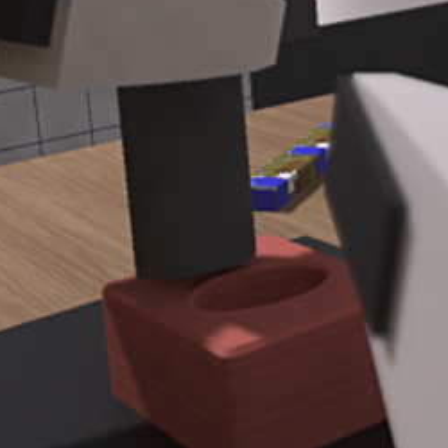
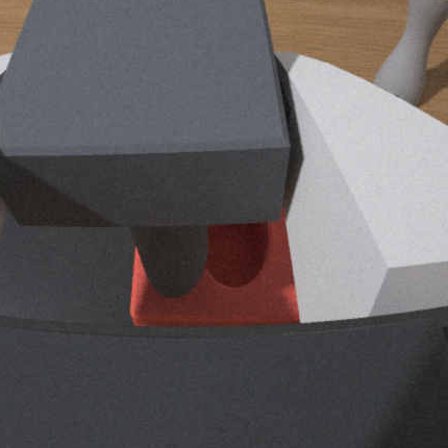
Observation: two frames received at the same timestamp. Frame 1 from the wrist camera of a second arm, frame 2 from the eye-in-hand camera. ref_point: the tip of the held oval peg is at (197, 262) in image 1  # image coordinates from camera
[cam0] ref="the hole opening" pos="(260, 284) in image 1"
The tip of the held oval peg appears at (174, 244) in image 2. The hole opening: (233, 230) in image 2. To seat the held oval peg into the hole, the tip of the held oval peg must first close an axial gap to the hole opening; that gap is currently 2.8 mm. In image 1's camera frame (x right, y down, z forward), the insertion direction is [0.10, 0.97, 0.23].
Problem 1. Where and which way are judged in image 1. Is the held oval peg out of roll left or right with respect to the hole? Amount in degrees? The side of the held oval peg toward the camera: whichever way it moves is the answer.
1° right
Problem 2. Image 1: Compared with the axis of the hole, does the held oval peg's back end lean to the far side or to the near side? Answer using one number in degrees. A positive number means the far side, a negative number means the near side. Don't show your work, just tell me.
+5
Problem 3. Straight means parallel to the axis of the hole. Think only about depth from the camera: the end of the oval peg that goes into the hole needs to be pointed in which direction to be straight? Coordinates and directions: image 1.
Away from the camera
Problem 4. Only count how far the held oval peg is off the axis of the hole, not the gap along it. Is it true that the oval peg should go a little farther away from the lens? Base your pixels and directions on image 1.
No
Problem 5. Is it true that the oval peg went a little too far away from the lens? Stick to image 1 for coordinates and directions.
Yes
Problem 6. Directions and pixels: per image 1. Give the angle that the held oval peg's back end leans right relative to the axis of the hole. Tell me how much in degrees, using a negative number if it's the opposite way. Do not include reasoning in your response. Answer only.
0
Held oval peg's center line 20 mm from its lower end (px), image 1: (190, 186)
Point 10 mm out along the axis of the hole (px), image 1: (257, 246)
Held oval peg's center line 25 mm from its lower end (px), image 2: (166, 200)
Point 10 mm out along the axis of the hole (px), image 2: (236, 216)
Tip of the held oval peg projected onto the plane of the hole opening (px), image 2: (174, 247)
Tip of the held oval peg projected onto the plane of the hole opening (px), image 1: (198, 272)
